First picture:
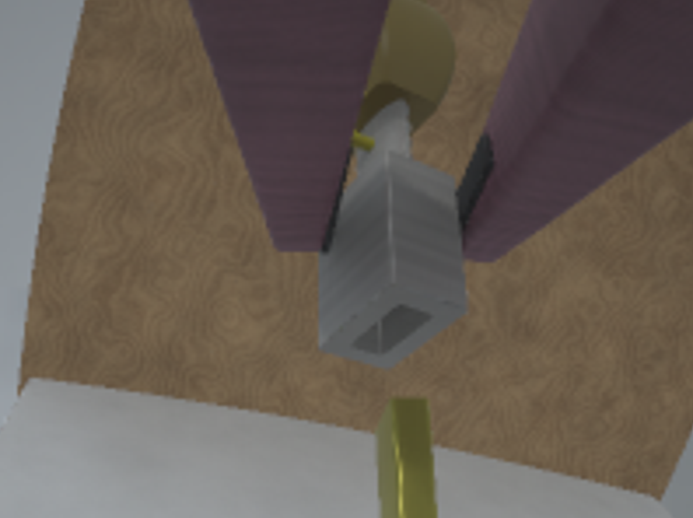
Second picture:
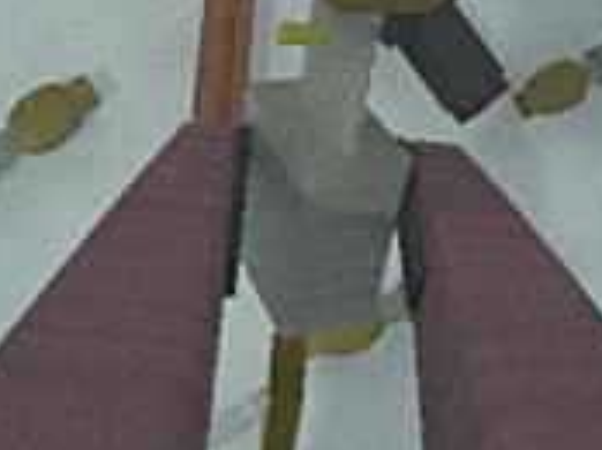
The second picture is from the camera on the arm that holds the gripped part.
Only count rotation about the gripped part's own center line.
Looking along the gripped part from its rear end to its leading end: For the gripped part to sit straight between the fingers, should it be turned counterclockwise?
no
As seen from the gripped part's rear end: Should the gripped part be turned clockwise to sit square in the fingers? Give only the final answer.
yes
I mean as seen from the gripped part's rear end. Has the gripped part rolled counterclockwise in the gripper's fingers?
yes
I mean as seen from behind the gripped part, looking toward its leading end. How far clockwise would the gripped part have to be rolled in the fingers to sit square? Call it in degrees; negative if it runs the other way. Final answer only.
22
